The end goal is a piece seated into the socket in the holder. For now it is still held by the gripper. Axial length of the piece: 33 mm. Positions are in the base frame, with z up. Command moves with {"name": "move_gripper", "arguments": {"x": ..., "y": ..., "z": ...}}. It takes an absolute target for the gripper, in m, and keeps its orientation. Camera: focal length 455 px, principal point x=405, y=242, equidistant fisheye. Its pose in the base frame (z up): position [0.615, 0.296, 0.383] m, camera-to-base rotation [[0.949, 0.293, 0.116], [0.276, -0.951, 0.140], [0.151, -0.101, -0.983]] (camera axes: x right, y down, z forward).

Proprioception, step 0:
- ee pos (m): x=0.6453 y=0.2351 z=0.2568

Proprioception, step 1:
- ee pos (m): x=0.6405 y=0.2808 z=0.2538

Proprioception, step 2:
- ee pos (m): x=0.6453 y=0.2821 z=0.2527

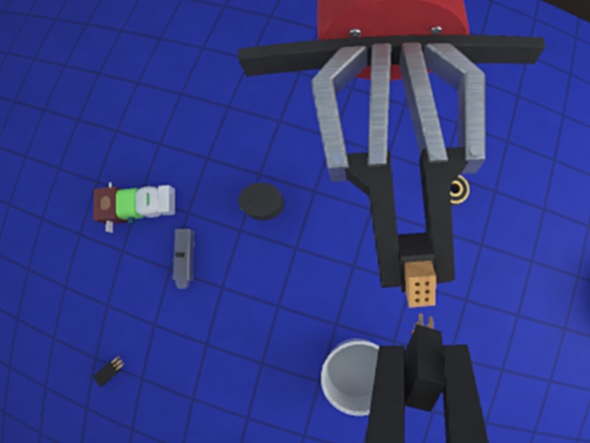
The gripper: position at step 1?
x=0.6405 y=0.2808 z=0.2538
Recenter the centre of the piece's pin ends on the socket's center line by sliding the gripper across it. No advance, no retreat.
{"name": "move_gripper", "arguments": {"x": 0.6460, "y": 0.2857, "z": 0.2550}}
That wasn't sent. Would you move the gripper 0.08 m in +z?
{"name": "move_gripper", "arguments": {"x": 0.6453, "y": 0.2821, "z": 0.3327}}
